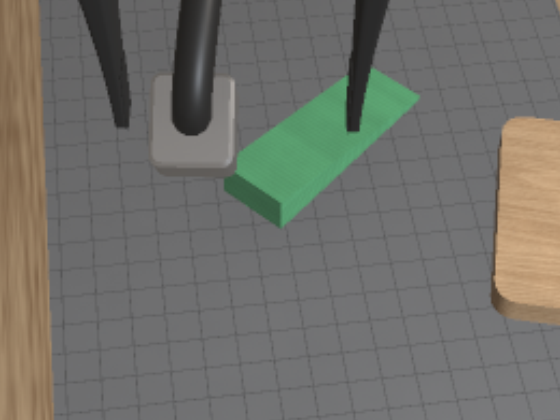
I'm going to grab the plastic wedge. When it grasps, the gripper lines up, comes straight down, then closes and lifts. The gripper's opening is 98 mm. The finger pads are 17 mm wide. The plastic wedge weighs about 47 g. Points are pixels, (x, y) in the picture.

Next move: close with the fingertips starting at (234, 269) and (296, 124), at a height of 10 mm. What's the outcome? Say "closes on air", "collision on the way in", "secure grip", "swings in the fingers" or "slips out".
collision on the way in
